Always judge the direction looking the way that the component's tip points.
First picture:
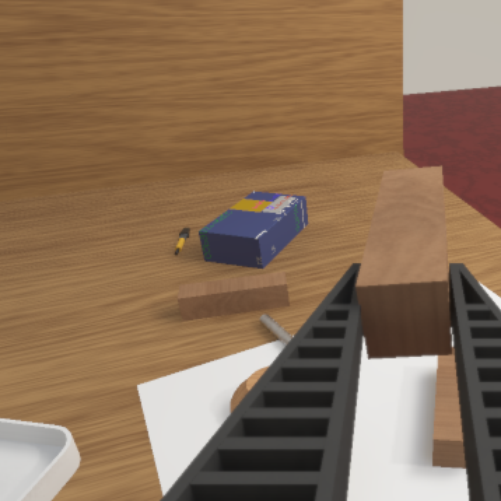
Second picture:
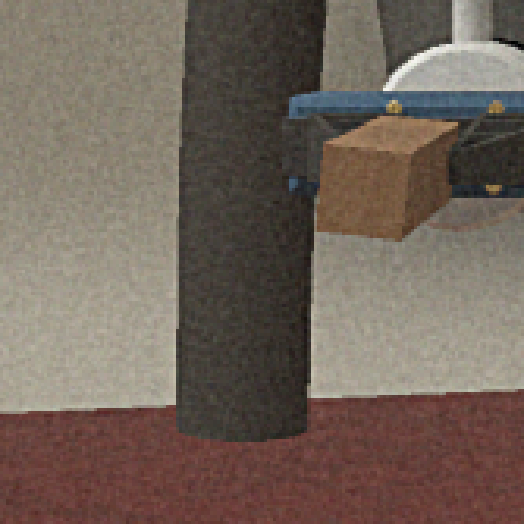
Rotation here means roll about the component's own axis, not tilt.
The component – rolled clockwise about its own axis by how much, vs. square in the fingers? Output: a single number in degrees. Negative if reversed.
-6
